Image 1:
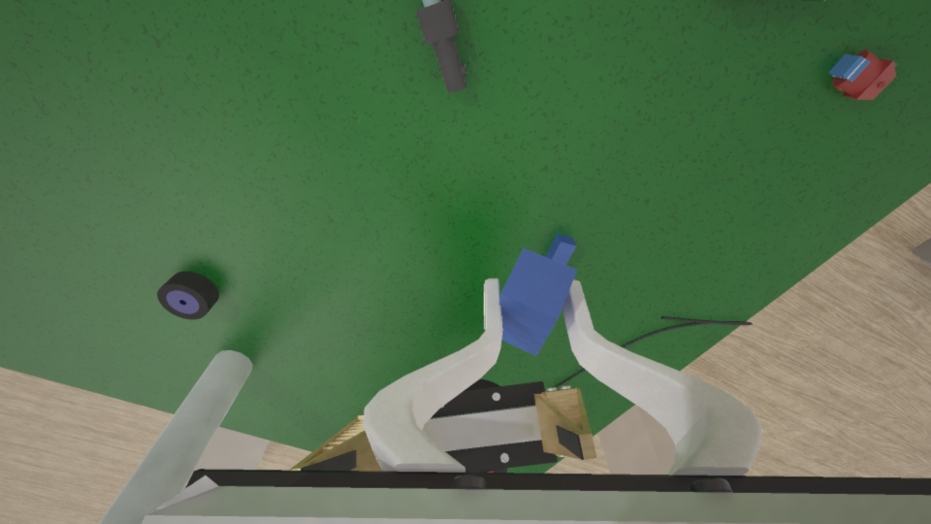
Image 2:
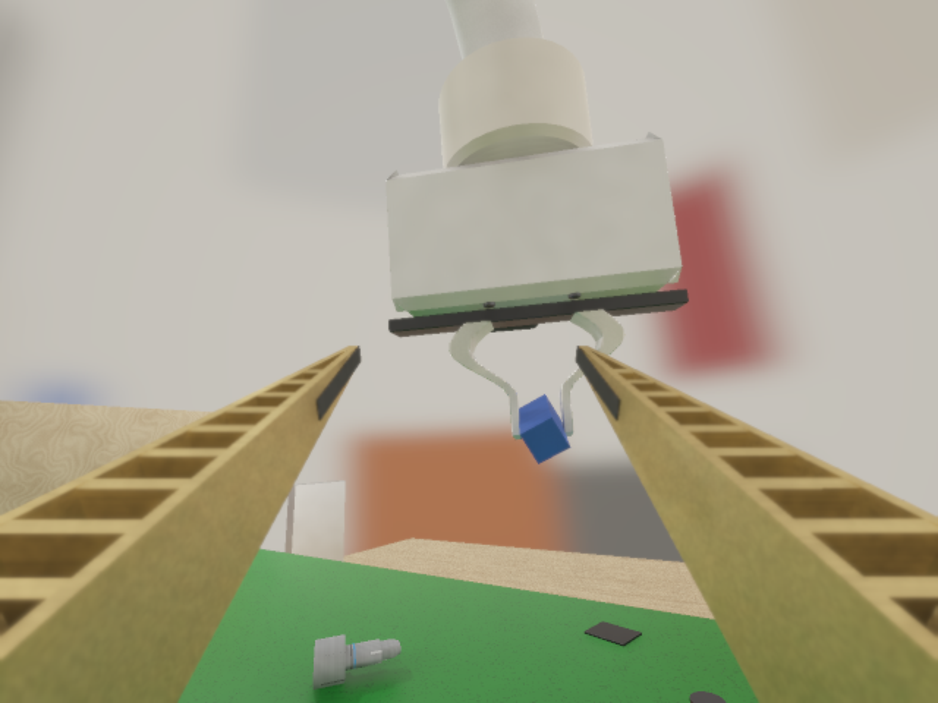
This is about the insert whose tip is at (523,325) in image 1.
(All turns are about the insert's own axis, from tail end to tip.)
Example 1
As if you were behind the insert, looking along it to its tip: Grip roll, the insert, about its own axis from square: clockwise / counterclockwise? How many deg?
clockwise, 26 degrees
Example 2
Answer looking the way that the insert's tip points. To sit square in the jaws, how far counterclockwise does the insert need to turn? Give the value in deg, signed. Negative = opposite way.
26
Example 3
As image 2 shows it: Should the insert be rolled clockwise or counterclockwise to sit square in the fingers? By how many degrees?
clockwise, 26 degrees
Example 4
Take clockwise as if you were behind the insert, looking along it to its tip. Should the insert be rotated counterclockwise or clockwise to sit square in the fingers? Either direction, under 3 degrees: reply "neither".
counterclockwise
